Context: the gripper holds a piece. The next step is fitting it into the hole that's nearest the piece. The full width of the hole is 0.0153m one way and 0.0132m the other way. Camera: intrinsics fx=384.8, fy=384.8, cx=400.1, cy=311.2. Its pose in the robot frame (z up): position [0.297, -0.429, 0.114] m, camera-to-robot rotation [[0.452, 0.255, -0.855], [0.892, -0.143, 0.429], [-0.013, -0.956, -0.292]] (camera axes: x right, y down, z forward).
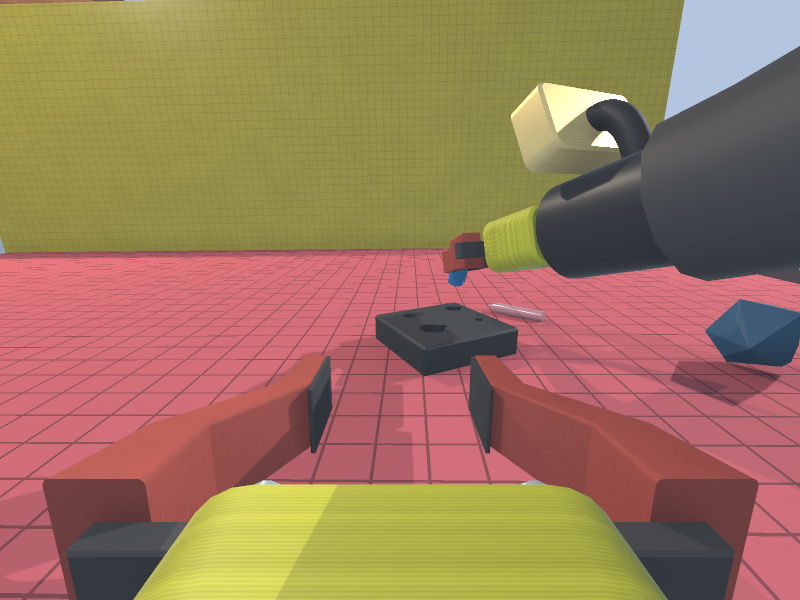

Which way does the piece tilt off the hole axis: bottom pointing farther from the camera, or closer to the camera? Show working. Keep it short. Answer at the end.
If it were straight, the piece would be seen about 77° from end-on
It's seen about 63° from end-on
Its tail end leans 77 - 63 = 14° closer to the camera, so its bottom points farther from the camera
Answer: Farther
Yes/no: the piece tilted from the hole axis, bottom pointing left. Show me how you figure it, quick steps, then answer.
Bottom at [455, 282]
10 mm back along its center line: [457, 272]
If it were straight, that would be at [455, 271]
The difference has a component of 2.3 px right
At about 1.22 px/mm, that's 2.3 / 1.22 = 1.9 mm
Its tail end leans asin(1.9 / 10) = 11° that way, so its bottom points left
Answer: Yes
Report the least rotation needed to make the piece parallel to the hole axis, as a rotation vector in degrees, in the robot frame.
[1, -18, 0]
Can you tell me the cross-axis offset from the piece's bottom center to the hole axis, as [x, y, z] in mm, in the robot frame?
[-1.2, -0.7, 0.0]
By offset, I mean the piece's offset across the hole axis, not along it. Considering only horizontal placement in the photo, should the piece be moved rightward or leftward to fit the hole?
It should be moved leftward.
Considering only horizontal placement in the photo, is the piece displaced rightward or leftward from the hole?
It's displaced rightward.
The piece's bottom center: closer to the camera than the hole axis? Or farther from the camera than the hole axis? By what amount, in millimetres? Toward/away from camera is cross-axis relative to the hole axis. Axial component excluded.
Can't tell exactly from this view: somewhere between 7.0 mm closer and 6.0 mm farther. I'd look again from closer, or from another side.
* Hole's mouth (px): [453, 308]
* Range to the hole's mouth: 33.3 cm
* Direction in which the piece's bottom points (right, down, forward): [-0.14, 0.83, 0.54]
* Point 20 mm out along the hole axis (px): [453, 285]
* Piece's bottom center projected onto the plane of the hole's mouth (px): [454, 308]
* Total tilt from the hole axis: 18°
